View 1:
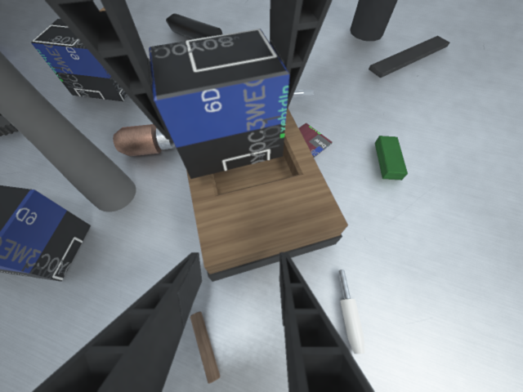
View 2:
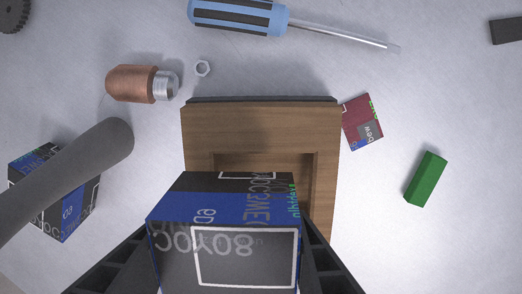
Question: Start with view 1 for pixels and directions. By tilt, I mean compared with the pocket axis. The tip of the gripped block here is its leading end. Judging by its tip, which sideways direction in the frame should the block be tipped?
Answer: Left
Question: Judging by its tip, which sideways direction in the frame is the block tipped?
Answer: Right
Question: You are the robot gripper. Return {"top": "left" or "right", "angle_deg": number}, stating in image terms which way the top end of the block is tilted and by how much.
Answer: {"top": "left", "angle_deg": 2}
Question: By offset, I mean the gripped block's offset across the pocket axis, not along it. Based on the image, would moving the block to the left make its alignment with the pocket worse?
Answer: Yes
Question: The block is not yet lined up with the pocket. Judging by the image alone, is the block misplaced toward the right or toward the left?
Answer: Toward the left
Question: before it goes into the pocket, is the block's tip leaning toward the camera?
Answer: yes
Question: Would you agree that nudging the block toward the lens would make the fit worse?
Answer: Yes
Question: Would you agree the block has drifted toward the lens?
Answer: Yes
